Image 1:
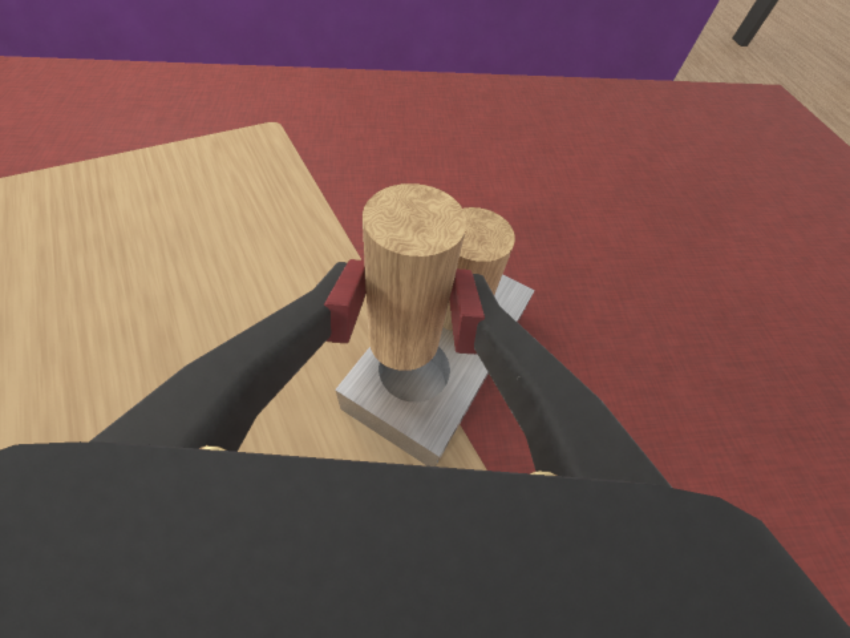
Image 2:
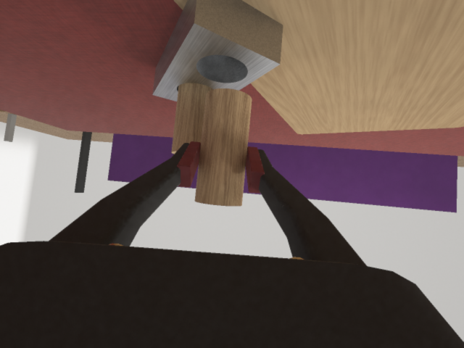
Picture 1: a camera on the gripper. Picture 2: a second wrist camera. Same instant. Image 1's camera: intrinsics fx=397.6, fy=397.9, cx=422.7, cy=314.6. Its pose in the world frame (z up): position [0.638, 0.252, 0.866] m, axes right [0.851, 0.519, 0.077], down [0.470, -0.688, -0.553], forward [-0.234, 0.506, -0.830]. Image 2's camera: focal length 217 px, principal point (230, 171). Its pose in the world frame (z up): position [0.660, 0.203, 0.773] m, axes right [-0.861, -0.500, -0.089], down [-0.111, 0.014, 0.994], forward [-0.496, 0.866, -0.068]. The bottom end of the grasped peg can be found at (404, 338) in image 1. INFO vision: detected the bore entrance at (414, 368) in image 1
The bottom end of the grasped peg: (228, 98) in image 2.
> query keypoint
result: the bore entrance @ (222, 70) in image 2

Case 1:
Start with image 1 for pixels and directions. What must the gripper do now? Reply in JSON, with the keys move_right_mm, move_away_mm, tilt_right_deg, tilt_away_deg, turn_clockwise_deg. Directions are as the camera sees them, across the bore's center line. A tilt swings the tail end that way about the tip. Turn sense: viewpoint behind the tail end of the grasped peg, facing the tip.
{"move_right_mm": 6.0, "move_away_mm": -6.0, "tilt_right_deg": 0, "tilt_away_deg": -1, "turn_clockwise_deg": 0}
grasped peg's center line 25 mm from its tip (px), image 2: (225, 135)
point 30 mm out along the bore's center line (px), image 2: (217, 115)
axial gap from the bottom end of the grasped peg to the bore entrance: 16 mm
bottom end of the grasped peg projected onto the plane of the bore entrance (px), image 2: (231, 76)
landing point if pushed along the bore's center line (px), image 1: (402, 355)
